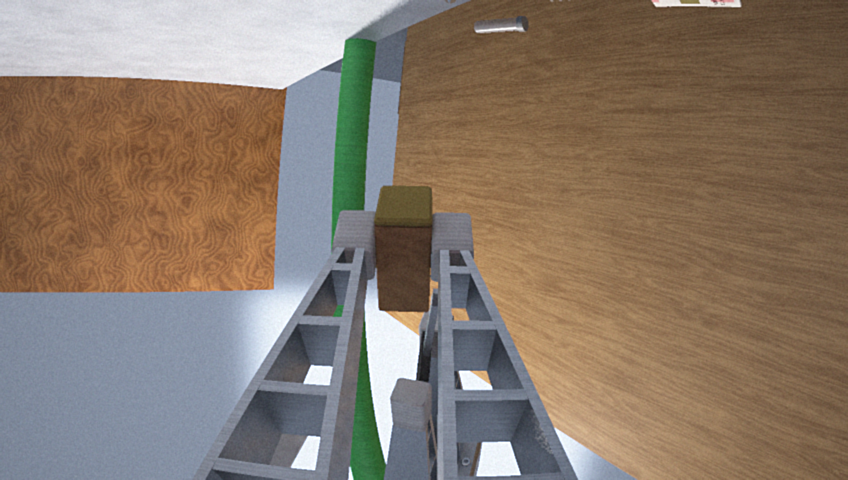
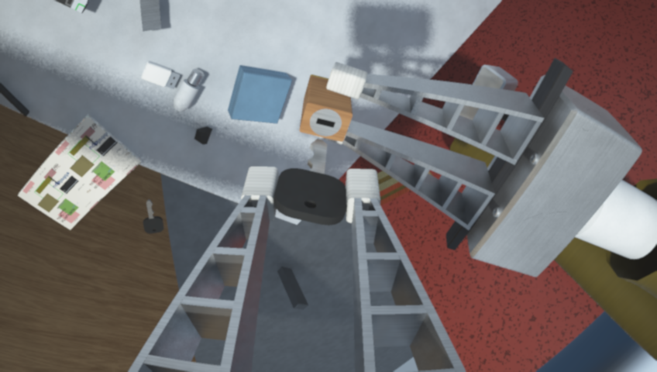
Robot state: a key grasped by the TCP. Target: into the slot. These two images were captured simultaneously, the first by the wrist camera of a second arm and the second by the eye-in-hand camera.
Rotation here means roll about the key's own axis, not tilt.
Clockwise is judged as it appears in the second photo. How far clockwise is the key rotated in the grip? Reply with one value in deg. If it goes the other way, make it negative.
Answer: 13
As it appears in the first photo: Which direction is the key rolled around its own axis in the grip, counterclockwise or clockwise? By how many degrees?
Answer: 13 deg counterclockwise
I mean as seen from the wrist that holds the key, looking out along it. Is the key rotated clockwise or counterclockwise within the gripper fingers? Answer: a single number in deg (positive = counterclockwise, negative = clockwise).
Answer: -13
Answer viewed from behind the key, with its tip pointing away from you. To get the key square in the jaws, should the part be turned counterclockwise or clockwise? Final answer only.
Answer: counterclockwise
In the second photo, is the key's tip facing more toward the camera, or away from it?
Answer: away
